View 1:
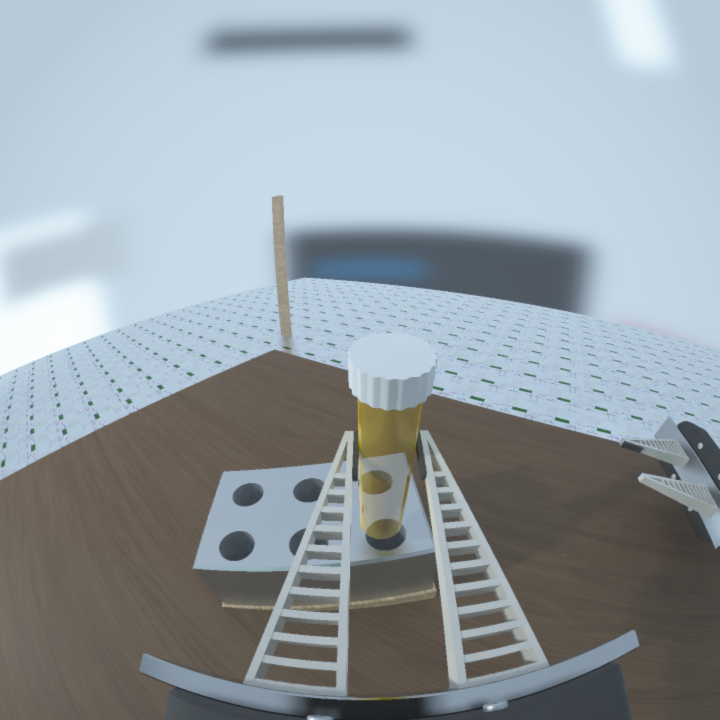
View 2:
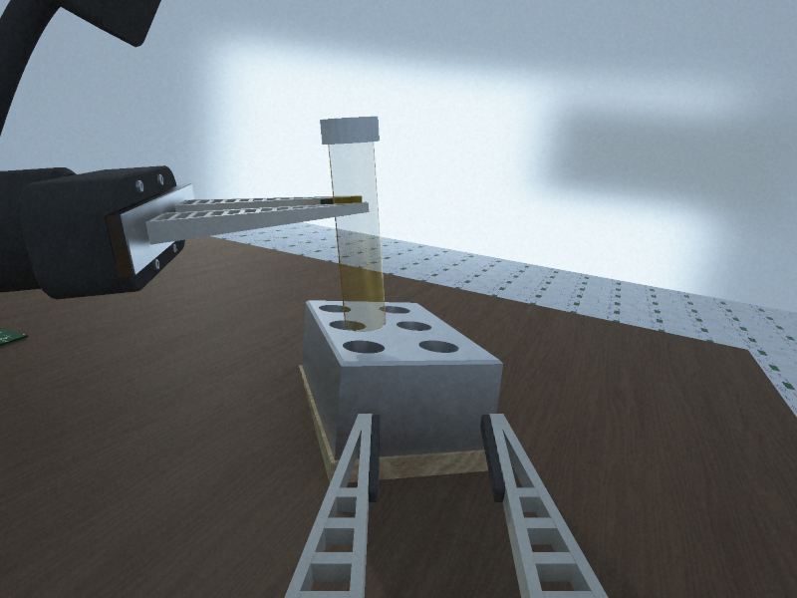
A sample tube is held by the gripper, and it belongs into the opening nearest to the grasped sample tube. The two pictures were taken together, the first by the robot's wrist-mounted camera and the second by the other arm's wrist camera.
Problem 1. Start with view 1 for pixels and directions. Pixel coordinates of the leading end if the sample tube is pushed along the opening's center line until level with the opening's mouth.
(382, 533)
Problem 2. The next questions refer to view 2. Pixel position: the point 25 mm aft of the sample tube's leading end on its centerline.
(361, 279)
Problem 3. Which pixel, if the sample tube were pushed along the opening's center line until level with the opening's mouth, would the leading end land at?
(363, 345)
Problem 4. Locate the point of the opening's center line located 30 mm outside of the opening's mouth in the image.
(368, 291)
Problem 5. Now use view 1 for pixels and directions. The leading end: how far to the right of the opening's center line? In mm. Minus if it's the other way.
-1.9
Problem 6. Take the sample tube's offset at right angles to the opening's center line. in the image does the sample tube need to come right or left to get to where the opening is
right
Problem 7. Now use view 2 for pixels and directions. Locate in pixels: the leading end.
(365, 324)
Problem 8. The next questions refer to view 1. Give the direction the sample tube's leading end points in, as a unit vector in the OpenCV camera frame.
[0.00, 0.84, 0.54]
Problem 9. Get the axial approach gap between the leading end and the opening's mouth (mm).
11.6
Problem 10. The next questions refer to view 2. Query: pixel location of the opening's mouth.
(363, 346)
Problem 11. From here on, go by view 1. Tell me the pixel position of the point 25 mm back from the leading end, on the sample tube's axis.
(383, 497)
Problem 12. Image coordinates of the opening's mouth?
(385, 534)
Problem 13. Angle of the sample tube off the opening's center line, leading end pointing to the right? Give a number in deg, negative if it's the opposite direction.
-5
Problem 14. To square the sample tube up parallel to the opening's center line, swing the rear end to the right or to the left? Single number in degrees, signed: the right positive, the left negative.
-5
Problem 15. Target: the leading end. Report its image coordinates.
(381, 521)
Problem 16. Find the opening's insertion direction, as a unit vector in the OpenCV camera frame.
[0.09, 0.91, 0.39]
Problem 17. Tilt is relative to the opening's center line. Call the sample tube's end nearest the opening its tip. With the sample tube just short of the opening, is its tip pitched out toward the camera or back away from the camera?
Back away from the camera
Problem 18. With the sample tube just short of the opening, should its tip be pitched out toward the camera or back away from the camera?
Out toward the camera
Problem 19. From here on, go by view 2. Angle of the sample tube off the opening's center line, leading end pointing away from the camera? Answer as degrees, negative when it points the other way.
+7
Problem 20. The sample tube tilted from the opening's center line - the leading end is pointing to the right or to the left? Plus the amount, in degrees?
9° right
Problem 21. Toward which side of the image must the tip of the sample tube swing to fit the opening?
Left
